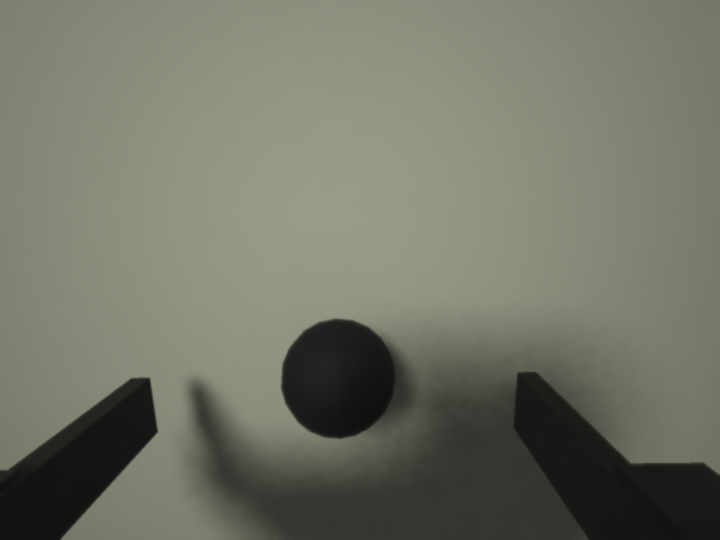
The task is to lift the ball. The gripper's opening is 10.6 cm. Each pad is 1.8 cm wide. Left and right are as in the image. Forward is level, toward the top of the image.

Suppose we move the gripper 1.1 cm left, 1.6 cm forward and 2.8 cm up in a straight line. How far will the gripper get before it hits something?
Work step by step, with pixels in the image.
Path of the gripper's tip: (333, 400) to (267, 406)
Height above the table: 1.8 cm to 4.6 cm
Nothing is in the way.
Answer: All the way
